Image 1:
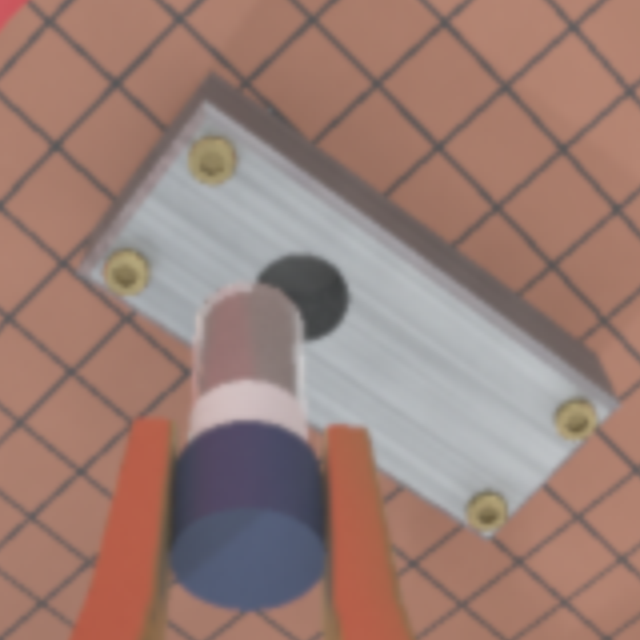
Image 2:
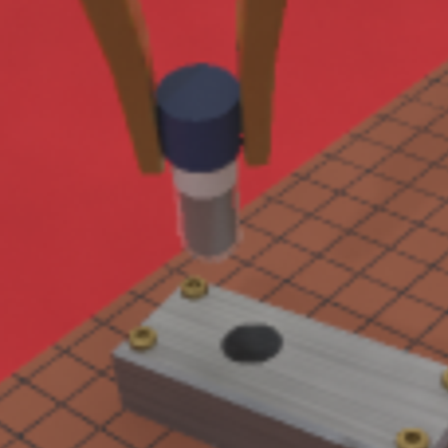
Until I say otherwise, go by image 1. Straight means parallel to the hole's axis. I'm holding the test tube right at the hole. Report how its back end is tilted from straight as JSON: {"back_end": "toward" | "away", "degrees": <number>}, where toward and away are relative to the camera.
{"back_end": "away", "degrees": 12}
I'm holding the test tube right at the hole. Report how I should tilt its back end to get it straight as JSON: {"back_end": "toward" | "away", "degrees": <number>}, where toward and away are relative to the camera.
{"back_end": "toward", "degrees": 12}
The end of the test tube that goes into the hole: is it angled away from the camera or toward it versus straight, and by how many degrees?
Toward the camera, 12°
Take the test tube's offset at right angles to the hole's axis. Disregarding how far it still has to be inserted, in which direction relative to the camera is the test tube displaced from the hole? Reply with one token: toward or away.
toward
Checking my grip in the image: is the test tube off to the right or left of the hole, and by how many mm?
Left, 6.8 mm
